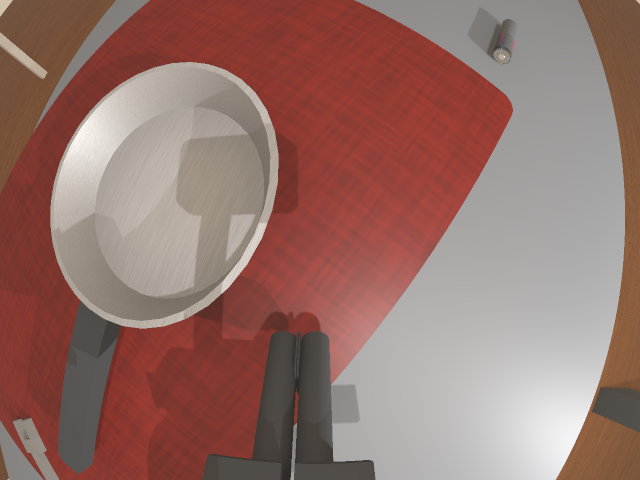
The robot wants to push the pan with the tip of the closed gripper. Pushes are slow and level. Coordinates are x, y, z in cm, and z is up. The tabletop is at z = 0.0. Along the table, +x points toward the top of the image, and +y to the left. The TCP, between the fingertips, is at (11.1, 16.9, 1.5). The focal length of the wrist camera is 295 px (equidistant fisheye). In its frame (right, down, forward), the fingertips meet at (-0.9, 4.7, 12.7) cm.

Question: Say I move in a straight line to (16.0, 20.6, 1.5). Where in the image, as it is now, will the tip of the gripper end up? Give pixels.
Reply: (223, 237)

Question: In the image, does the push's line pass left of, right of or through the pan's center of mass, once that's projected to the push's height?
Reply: Right of it

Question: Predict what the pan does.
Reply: It slides, and turns counterclockwise by about 10° (seen from above).
